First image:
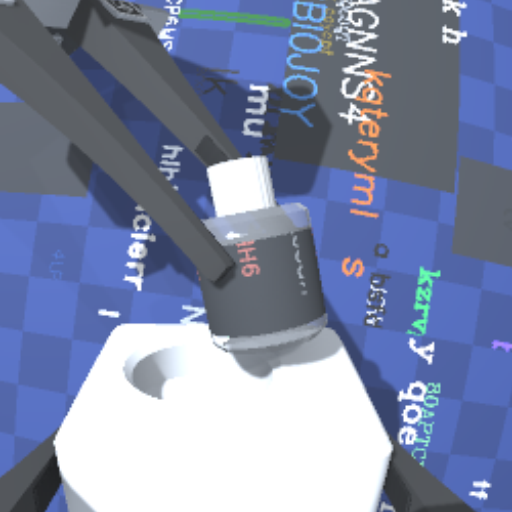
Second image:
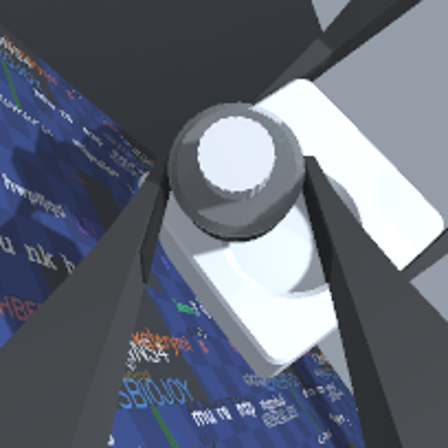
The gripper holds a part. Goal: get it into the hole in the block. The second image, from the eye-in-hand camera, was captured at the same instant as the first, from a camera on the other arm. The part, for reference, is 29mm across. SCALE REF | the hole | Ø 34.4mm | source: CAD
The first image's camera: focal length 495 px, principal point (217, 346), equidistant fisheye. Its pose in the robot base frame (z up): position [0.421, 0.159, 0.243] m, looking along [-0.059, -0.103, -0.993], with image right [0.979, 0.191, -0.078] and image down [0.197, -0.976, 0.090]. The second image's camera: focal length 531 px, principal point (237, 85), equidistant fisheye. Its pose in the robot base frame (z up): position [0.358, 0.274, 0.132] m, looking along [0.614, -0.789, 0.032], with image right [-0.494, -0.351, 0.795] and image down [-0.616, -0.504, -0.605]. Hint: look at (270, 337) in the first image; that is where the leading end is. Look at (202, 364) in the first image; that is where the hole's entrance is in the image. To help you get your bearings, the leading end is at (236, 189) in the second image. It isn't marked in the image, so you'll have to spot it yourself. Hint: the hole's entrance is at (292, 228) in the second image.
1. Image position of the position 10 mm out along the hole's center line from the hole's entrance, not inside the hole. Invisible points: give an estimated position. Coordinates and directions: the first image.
(202, 325)

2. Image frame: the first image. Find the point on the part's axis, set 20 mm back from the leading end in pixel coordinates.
(256, 258)

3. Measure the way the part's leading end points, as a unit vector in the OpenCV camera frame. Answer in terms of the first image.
[0.20, 0.95, 0.25]

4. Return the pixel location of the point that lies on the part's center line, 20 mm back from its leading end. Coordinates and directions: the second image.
(236, 175)

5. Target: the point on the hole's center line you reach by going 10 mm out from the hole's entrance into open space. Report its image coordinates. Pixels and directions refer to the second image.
(296, 215)

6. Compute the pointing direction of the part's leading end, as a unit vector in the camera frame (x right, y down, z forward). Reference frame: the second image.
[0.00, 0.34, 0.94]

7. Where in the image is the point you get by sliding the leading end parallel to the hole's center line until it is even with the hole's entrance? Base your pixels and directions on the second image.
(236, 195)

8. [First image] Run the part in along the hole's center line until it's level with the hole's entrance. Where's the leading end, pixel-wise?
(269, 354)

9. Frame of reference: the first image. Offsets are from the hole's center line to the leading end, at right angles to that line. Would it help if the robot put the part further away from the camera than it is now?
No

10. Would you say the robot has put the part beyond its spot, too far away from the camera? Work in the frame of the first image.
Yes

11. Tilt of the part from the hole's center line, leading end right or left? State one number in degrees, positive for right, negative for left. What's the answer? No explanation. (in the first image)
13

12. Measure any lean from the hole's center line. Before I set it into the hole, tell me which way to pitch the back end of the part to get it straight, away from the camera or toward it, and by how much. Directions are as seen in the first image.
Toward the camera by 9°

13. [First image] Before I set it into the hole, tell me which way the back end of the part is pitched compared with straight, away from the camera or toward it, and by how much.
Away from the camera by 9°

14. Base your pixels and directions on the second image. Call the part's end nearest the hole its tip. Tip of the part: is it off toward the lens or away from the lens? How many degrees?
Away from the lens, 15°
